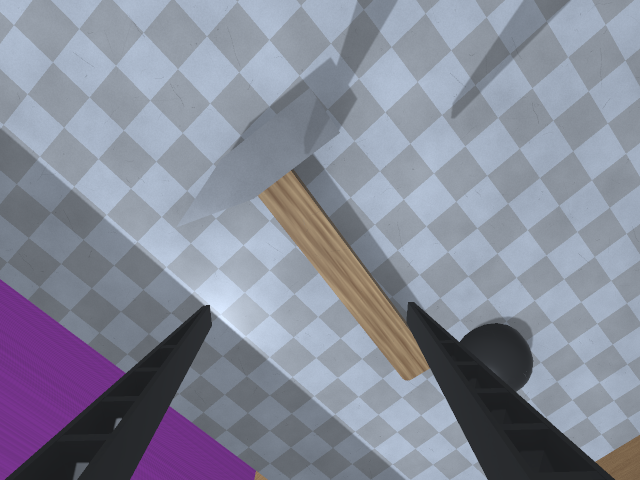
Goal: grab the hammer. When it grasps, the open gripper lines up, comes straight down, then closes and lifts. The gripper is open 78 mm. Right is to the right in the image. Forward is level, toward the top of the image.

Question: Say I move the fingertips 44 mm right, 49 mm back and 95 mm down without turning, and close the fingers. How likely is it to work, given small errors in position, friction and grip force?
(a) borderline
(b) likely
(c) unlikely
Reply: c
